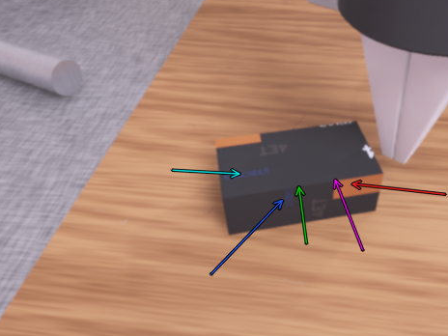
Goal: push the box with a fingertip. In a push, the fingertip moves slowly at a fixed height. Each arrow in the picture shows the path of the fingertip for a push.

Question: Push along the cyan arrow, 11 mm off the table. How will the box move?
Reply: It slides along with almost no turn.
